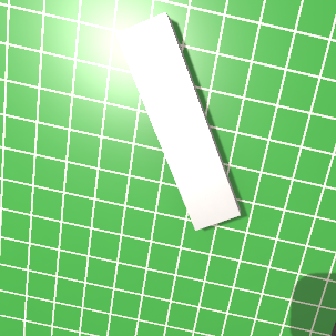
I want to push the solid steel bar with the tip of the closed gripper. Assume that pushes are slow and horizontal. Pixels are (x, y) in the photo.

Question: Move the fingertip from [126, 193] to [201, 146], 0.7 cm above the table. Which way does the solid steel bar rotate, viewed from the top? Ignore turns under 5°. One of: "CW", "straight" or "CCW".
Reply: CCW
